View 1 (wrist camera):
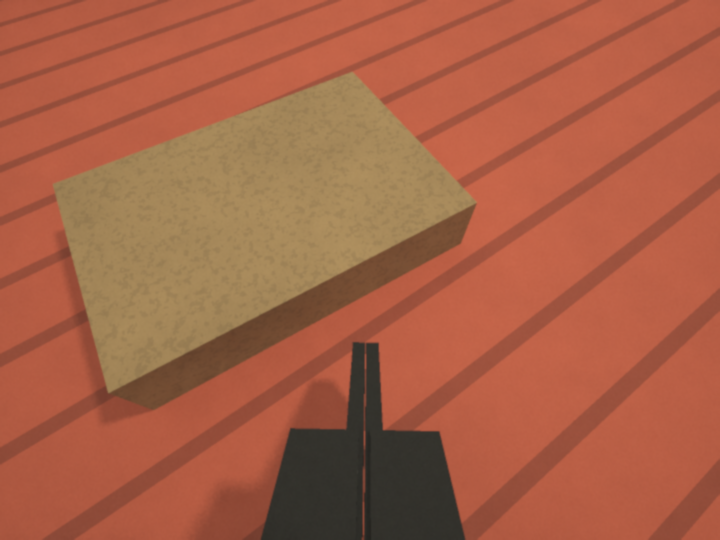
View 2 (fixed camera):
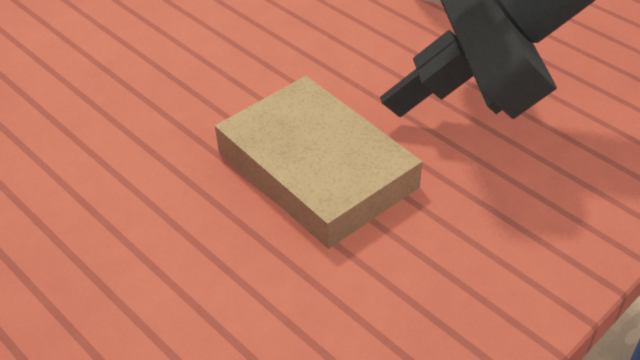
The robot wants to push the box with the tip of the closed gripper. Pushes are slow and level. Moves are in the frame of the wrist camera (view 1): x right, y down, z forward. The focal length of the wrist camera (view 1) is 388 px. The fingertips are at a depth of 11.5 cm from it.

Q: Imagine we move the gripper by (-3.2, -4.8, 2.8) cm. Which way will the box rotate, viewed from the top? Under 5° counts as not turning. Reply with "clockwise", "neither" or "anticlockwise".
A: neither

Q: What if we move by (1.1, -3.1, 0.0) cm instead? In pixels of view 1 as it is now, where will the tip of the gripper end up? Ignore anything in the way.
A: (401, 270)

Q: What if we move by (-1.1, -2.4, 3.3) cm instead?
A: (334, 287)

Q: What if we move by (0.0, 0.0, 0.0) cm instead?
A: (366, 372)
